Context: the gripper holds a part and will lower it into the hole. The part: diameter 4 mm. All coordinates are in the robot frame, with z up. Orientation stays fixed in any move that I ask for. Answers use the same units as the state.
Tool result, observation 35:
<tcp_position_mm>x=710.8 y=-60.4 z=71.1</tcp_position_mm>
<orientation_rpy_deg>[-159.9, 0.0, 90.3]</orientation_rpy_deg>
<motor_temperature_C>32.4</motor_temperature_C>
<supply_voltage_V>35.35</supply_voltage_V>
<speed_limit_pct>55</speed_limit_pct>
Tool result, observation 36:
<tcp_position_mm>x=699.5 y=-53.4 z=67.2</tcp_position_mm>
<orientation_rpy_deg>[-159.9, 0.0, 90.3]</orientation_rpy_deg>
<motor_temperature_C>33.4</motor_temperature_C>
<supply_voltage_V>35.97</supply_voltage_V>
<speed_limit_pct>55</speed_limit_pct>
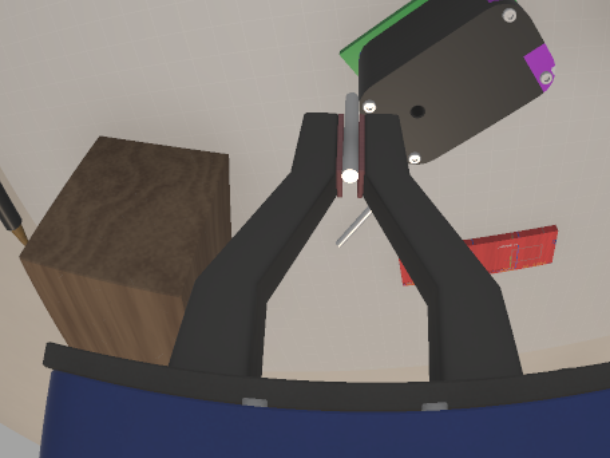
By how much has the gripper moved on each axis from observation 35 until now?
x=-11.3 y=7.0 z=-3.9
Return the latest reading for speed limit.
55%
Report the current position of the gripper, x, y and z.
x=699.5 y=-53.4 z=67.2
